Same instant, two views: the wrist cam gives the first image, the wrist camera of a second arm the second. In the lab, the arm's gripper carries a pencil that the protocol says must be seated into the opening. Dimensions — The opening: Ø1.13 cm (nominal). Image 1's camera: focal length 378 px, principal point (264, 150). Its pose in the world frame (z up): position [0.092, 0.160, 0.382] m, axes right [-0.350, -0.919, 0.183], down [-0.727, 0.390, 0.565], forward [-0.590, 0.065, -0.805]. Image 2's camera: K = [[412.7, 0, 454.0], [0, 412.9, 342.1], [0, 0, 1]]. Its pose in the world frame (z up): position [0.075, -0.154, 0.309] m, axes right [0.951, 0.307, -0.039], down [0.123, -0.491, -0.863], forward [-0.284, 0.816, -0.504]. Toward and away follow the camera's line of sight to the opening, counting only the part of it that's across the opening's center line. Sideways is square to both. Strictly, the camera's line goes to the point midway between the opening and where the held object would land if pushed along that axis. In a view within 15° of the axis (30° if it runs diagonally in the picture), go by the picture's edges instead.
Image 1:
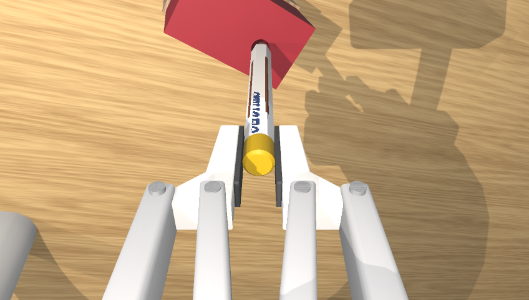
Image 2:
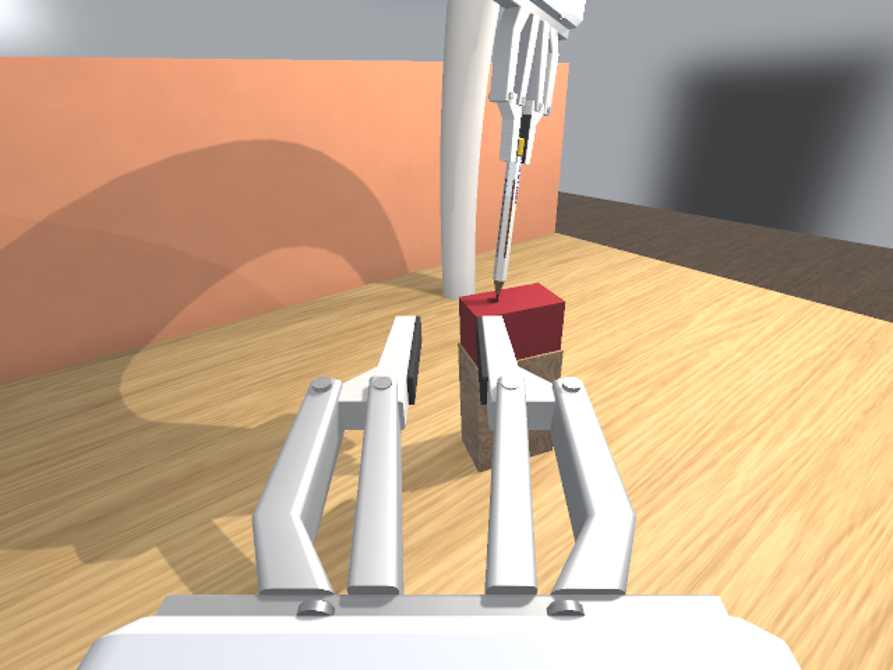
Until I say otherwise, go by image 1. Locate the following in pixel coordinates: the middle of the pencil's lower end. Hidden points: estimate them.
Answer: (261, 42)
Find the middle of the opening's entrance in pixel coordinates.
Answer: (260, 48)
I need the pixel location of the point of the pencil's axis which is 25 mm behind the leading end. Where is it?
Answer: (260, 58)
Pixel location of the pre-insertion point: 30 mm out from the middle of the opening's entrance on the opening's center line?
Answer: (270, 68)
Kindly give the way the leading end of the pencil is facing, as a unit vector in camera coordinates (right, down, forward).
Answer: [0.00, -0.57, 0.82]
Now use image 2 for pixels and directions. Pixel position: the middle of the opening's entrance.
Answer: (492, 300)
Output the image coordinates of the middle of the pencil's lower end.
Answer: (497, 299)
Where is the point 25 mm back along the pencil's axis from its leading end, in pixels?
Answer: (500, 269)
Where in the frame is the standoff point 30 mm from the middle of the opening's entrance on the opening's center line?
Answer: (492, 266)
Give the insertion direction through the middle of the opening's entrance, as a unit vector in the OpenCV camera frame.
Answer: [0.04, 0.86, 0.50]
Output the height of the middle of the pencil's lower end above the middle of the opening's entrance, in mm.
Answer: 2.5
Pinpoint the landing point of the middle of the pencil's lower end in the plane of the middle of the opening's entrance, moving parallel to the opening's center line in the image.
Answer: (496, 301)
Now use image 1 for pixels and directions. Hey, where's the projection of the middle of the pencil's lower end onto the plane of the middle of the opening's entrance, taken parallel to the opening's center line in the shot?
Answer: (260, 41)
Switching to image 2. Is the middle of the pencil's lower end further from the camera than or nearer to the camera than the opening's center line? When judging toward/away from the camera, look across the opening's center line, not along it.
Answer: nearer
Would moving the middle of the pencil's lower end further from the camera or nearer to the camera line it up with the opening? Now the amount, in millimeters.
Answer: 2.6 mm further
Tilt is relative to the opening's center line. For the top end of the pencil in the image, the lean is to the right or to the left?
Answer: right
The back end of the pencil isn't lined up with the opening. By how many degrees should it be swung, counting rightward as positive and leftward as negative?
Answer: -6°
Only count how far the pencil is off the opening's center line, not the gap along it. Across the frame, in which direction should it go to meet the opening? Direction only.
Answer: left
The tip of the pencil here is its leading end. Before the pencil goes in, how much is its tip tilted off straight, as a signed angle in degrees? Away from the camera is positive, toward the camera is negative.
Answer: -9°
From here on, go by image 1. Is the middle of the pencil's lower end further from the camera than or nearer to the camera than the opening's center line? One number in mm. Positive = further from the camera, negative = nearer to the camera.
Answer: -4.0
